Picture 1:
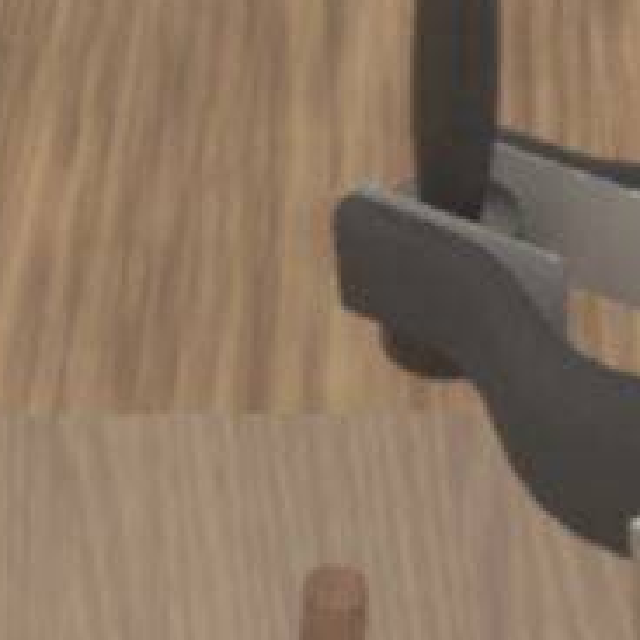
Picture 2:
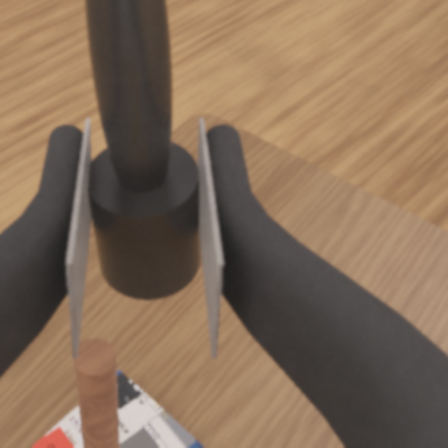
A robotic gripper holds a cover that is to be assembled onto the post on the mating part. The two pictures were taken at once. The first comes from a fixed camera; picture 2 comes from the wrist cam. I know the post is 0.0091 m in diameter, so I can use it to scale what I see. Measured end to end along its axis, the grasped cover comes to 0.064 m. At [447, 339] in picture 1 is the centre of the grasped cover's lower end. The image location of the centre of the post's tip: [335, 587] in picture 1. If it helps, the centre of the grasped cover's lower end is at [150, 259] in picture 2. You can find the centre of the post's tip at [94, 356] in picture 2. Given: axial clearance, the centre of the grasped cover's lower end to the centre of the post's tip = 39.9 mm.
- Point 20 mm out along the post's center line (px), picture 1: [343, 472]
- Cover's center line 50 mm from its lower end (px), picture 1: [457, 19]
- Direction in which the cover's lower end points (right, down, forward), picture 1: [0.03, 0.81, 0.59]
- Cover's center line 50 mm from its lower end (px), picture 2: [126, 15]
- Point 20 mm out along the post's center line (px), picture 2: [90, 299]
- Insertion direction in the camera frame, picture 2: [0.00, 0.76, 0.65]
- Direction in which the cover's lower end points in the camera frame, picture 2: [0.07, 0.76, 0.65]
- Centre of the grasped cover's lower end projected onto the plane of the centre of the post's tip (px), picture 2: [149, 382]
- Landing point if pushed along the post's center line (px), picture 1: [427, 573]
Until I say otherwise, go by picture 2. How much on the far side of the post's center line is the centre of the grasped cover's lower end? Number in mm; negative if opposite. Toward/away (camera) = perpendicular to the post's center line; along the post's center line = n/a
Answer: -6.7
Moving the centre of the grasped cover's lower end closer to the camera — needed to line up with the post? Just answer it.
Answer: No
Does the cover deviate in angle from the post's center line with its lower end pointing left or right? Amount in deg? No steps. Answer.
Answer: Right, 3.8°
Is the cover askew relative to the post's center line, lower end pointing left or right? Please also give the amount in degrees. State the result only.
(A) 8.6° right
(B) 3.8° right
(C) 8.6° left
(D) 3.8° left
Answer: B
